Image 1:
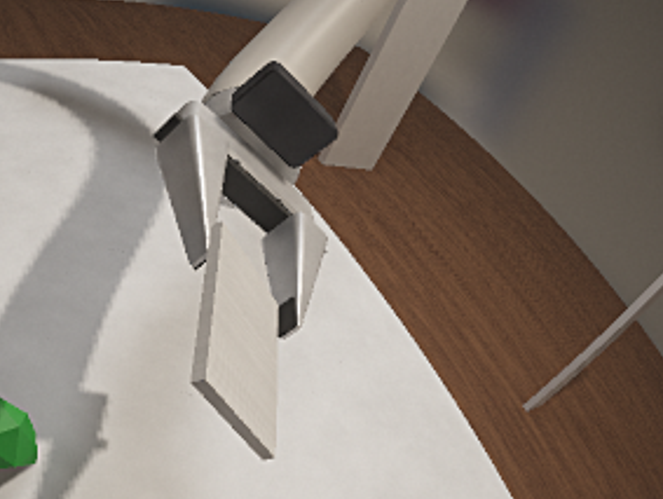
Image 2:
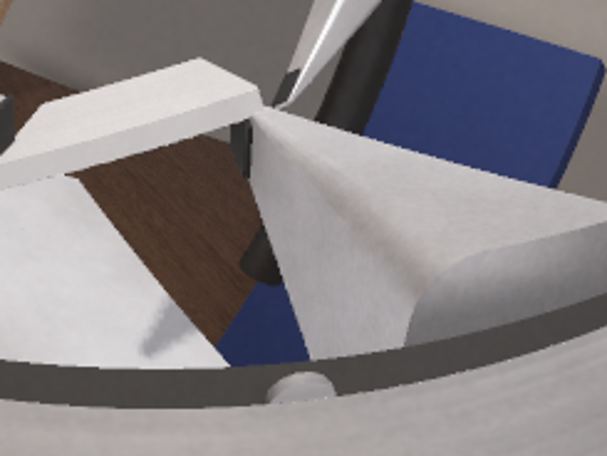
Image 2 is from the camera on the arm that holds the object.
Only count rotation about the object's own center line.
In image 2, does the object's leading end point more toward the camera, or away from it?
away
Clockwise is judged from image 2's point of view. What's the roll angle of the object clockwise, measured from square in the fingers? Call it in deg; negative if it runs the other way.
-17
